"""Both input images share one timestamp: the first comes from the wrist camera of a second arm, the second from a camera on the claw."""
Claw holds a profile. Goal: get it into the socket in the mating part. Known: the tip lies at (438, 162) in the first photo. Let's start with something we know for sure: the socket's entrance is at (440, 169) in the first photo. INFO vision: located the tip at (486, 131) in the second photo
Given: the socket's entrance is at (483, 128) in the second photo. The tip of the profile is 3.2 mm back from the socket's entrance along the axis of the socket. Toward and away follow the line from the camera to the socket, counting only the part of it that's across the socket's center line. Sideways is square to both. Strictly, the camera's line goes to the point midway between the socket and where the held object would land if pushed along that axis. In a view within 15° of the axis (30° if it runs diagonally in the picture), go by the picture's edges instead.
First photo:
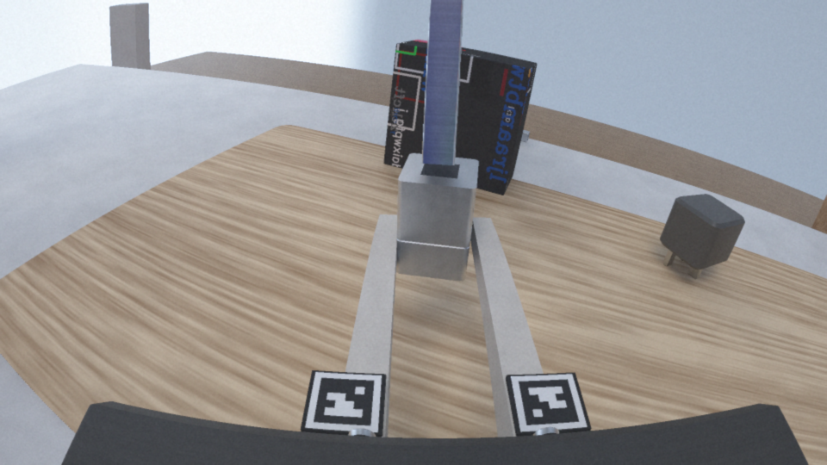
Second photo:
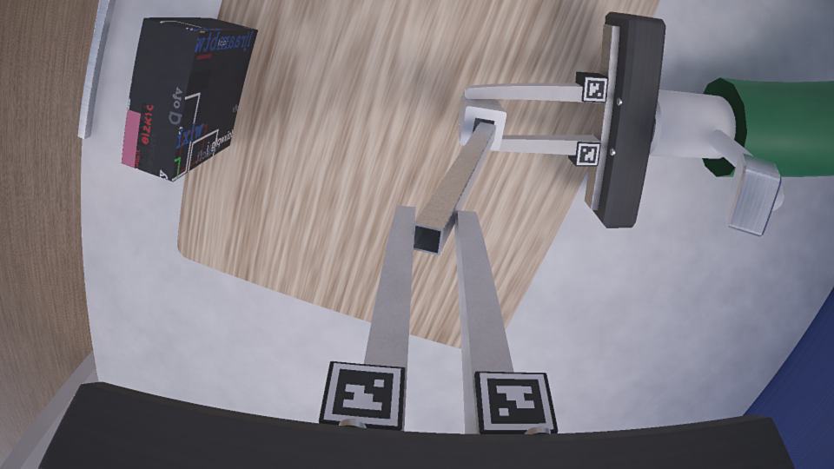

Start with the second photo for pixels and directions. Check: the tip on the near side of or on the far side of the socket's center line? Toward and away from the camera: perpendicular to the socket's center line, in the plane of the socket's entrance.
Far side

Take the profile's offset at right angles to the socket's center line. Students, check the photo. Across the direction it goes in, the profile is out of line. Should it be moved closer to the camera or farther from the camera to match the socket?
Closer

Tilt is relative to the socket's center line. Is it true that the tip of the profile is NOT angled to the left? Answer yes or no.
yes

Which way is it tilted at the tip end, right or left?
right

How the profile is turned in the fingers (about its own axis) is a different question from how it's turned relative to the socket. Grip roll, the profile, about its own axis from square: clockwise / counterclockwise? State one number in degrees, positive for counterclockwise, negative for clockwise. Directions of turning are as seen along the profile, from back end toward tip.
-1.2

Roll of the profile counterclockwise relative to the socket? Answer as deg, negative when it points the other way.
+1.8

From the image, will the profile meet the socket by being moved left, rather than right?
Yes

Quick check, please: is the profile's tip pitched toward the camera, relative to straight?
No

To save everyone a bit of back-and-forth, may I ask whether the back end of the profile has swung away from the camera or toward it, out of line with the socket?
Toward

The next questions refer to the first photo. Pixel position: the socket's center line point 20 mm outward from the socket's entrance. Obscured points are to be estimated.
(444, 109)

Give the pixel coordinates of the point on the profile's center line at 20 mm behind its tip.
(442, 99)

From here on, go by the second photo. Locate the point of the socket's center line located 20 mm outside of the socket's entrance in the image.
(487, 138)

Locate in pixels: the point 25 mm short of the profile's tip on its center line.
(479, 144)

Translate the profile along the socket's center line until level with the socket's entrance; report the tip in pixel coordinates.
(486, 130)

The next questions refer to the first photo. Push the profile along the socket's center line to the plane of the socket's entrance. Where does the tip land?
(438, 171)
